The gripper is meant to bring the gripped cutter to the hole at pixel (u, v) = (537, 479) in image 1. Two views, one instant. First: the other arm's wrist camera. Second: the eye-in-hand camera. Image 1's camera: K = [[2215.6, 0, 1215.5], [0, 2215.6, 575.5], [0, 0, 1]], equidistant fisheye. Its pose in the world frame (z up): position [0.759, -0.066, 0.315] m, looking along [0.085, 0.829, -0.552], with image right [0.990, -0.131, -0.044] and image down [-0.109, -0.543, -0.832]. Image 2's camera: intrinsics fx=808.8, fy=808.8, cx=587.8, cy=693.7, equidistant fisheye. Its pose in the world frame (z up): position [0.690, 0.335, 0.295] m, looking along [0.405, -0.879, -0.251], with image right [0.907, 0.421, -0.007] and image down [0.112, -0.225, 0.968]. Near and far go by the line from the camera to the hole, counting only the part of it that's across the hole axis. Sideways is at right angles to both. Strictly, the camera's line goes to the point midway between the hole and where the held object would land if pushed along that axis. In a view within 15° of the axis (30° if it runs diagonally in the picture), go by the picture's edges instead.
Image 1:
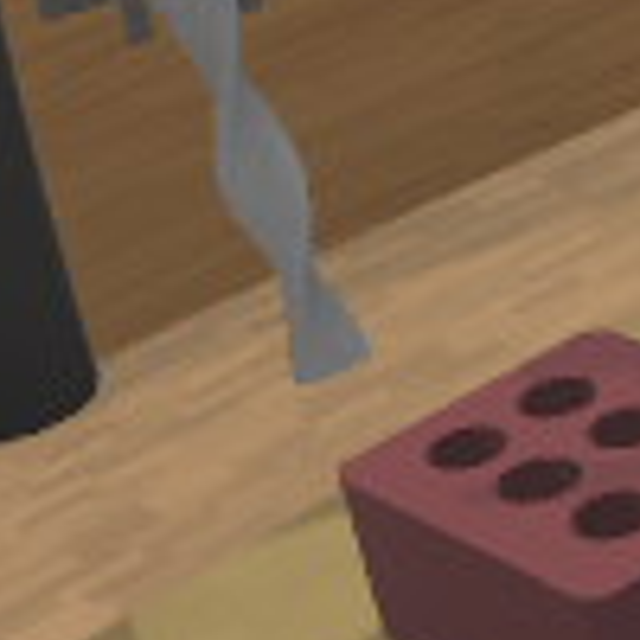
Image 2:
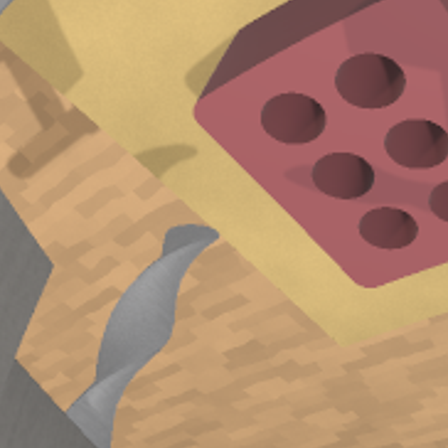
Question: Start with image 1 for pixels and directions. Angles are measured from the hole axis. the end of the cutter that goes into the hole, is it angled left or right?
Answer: right
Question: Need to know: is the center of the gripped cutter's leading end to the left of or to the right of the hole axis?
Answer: Left
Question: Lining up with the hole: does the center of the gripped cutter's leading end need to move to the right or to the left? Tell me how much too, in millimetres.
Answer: Right, 25.3 mm
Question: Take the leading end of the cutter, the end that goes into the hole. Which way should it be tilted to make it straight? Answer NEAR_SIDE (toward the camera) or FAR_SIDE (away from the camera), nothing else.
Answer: FAR_SIDE
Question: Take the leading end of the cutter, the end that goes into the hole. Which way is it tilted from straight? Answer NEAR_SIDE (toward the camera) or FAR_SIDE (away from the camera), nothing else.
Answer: NEAR_SIDE
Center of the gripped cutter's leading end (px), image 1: (333, 369)
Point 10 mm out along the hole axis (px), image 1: (524, 420)
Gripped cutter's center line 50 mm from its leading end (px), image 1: (214, 49)
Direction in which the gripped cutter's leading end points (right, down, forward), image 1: [0.17, 0.82, 0.54]
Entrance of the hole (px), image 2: (343, 176)
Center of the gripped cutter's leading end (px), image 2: (192, 234)
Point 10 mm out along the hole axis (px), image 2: (334, 206)
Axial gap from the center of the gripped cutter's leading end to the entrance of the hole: 23.1 mm
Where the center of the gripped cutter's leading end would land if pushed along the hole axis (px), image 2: (223, 161)
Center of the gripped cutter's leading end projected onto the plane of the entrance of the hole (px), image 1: (370, 506)
